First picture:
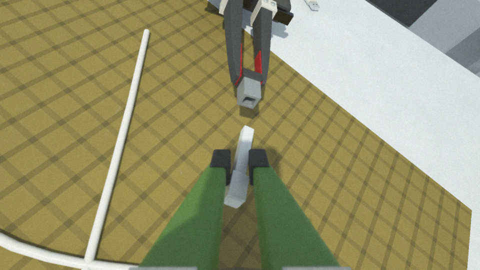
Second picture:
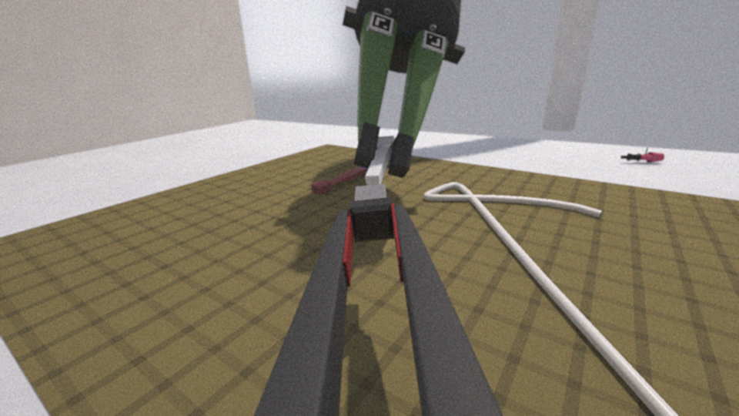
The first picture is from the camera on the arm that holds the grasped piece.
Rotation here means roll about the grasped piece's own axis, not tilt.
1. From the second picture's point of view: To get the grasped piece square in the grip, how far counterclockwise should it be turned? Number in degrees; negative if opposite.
-25.1

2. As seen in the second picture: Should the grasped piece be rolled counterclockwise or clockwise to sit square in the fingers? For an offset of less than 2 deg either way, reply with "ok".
Clockwise
